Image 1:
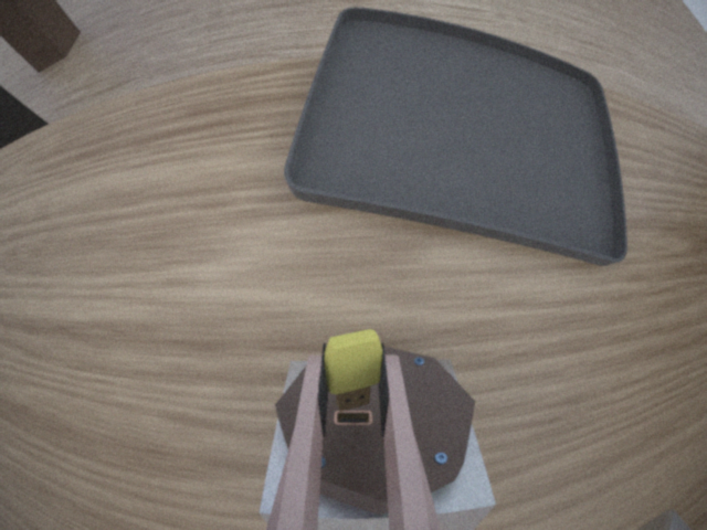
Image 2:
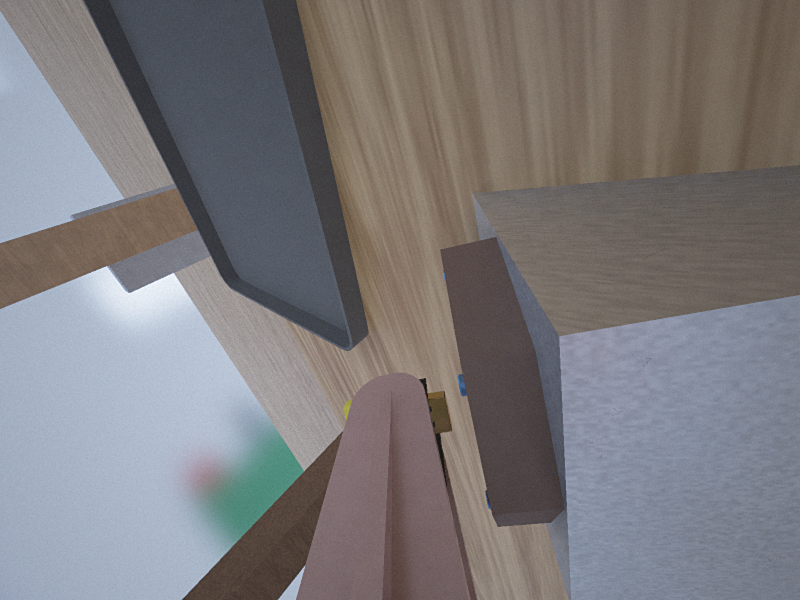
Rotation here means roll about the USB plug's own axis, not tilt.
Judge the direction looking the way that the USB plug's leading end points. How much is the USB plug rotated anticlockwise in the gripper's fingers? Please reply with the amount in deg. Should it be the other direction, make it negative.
+20
